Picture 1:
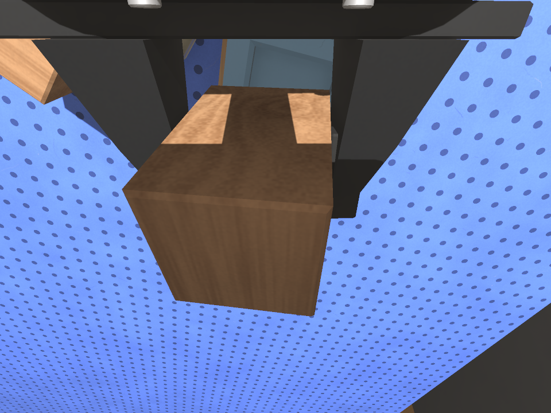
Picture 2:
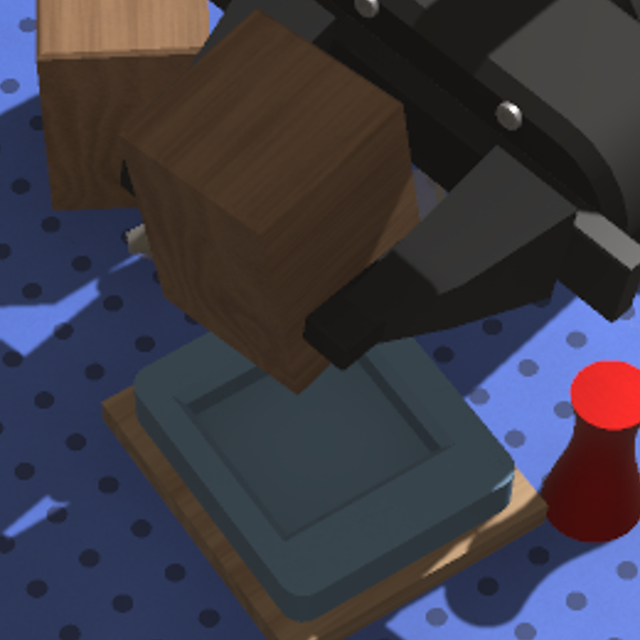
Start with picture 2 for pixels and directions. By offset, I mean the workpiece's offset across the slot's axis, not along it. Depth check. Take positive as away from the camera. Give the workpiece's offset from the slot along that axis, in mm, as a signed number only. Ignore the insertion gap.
+2.9
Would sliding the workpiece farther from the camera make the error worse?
Yes
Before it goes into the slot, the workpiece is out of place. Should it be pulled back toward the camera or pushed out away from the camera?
Pulled back
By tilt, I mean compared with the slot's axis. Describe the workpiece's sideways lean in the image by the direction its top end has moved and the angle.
Left, 7°
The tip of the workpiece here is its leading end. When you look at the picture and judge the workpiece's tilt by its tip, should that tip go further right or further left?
The tip should go further left.
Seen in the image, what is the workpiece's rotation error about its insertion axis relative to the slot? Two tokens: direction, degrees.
anticlockwise 13
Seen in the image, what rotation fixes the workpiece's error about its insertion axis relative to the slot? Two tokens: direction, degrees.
clockwise 13
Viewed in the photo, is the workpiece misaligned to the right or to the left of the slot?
Left
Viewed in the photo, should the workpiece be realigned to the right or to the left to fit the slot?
Right
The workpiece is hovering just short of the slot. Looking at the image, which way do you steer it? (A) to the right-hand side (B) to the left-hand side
A
